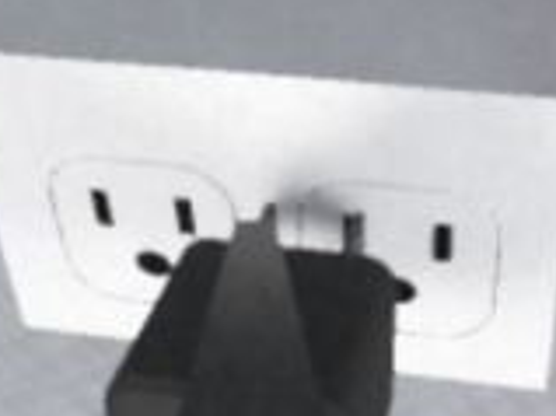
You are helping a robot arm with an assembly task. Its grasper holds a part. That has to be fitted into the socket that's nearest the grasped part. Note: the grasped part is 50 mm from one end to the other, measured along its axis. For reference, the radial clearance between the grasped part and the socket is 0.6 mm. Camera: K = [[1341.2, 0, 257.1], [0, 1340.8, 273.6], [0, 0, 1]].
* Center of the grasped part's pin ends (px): x=315, y=256
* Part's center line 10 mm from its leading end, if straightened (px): x=302, y=308
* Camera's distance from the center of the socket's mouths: 19.3 cm
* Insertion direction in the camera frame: [0.22, -0.72, 0.65]
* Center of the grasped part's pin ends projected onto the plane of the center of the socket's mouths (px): x=318, y=245

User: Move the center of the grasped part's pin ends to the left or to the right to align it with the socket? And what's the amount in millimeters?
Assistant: Right, 12 mm

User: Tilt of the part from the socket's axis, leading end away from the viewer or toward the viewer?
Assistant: Away

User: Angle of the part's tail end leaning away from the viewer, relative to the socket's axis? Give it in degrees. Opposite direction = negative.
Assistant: -15
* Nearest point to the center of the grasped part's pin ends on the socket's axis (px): x=395, y=274
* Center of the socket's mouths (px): x=397, y=263
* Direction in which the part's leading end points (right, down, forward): [0.23, -0.52, 0.82]
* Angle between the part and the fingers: 14°
